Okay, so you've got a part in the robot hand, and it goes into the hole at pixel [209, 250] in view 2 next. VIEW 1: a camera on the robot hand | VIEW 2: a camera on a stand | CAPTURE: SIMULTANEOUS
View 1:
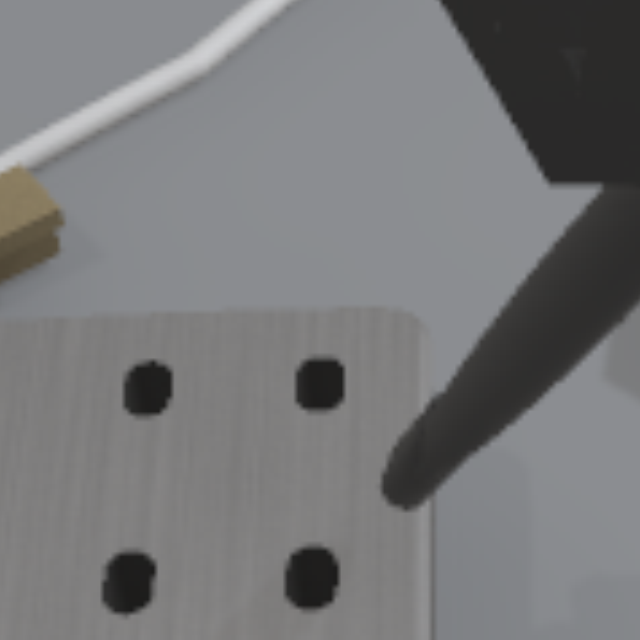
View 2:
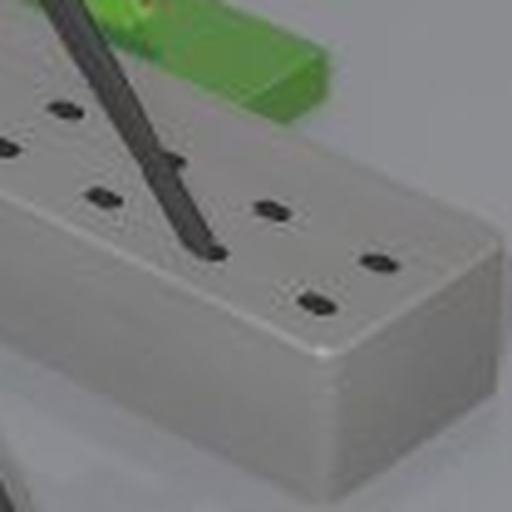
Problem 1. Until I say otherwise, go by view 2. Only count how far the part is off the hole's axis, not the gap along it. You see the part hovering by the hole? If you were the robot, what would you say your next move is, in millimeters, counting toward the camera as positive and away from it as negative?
-8.0 mm

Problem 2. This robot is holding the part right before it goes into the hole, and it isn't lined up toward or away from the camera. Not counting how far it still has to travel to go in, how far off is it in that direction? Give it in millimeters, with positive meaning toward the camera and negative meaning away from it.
+8.0 mm

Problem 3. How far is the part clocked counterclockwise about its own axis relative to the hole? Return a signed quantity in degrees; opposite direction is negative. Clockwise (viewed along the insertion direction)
-16

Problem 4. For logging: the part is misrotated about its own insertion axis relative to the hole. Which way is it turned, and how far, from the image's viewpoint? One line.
clockwise 16 degrees

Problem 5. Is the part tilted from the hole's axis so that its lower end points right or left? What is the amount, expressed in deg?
28° right

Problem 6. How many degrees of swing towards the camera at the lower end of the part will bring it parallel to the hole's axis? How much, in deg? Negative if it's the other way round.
-6

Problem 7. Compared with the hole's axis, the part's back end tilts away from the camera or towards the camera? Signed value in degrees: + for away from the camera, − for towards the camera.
6
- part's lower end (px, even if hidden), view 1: (403,479)
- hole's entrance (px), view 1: (311,577)
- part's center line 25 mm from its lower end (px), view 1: (495,378)
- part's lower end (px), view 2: (205,253)
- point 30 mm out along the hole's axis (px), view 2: (213,54)
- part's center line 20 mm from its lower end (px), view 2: (134,129)
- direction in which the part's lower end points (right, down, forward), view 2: [0.45, 0.83, 0.34]
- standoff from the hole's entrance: 4.9 mm
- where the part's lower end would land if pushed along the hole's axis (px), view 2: (205,285)
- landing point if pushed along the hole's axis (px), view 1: (405,523)
